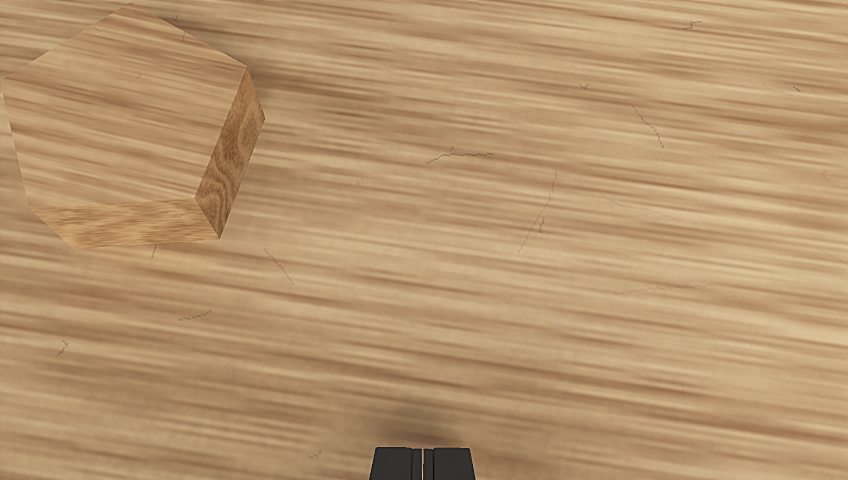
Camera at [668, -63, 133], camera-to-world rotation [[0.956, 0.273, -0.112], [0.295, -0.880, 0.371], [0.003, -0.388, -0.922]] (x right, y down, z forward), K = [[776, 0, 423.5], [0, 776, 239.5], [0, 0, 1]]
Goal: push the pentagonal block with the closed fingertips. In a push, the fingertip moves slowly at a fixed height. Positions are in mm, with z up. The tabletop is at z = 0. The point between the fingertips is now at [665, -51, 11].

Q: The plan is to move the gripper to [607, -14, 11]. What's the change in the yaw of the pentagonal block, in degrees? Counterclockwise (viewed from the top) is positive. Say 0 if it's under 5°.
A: 0

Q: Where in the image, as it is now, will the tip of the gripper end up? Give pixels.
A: [173, 169]

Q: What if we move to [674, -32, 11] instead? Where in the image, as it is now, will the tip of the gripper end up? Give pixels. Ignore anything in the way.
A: [511, 376]

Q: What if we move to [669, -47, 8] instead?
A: [455, 457]
